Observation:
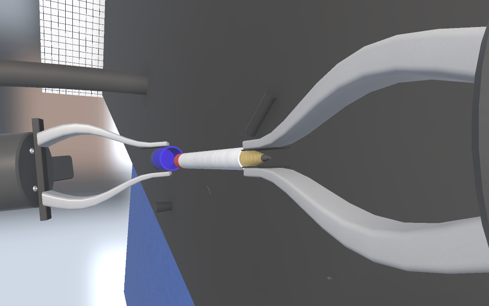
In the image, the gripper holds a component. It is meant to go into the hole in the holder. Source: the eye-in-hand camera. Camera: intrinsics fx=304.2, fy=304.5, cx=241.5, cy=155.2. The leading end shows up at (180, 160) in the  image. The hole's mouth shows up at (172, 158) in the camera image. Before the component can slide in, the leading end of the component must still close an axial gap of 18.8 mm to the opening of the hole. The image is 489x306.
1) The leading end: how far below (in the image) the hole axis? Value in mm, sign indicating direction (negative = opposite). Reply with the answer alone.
+3

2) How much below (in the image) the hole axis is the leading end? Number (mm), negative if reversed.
+3

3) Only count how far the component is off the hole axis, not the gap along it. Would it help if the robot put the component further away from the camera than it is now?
No

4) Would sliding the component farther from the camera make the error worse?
Yes
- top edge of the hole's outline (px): (171, 147)
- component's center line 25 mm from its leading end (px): (190, 160)
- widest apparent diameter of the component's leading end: 12 px
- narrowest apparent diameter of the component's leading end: 12 px
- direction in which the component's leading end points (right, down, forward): [-0.49, 0.03, 0.87]
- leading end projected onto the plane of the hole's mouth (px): (174, 161)
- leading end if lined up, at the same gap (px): (178, 158)
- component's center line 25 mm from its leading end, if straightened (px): (189, 160)
